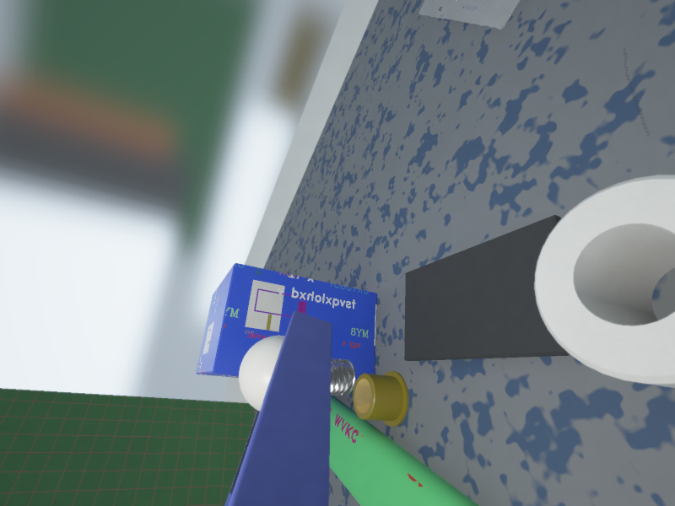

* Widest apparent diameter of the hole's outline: 35 px
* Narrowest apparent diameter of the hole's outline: 17 px
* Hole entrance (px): (362,395)
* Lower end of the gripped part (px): (346,377)
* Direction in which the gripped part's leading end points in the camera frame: [0.84, 0.22, 0.50]
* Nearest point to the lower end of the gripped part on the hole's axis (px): (330,393)
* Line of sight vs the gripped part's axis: 55 degrees
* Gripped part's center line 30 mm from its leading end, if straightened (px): (262,368)
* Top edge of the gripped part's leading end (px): (347,359)

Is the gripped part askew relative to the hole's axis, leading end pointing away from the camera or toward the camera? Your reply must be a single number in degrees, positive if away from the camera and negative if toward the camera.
7

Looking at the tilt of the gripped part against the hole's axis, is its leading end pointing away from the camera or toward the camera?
Away
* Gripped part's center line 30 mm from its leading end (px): (265,373)
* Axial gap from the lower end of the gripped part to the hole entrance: 14.0 mm

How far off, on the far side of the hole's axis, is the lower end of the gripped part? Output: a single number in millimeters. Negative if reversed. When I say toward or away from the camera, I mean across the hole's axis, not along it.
-12.1

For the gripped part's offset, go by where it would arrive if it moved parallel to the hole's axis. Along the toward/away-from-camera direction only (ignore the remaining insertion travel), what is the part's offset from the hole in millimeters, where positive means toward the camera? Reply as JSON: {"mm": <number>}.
{"mm": 12.1}
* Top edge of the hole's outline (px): (363,378)
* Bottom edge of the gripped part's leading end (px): (345,394)

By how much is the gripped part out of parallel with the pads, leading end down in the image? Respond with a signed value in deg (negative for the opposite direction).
0

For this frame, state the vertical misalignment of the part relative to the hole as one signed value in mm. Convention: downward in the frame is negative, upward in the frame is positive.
+5.9 mm

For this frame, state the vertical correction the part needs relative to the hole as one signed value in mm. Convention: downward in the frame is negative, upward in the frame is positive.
-5.9 mm

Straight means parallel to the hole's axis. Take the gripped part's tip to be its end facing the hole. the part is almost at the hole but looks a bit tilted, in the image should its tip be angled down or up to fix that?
its tip should be angled down.

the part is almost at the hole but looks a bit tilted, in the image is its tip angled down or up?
its tip is angled up.
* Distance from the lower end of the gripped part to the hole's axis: 13.5 mm
